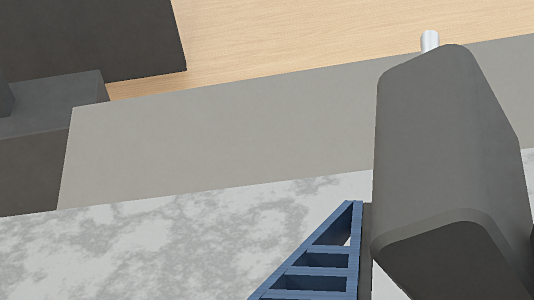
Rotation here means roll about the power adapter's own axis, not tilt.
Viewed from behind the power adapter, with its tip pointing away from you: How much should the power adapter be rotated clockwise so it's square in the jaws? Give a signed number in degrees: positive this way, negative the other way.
+31

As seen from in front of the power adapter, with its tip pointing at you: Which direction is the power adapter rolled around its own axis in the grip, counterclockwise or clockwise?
Clockwise

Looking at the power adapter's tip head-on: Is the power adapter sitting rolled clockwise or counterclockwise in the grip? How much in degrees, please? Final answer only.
31° clockwise

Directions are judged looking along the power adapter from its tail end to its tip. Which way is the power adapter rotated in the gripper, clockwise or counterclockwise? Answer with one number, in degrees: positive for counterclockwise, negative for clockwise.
+31
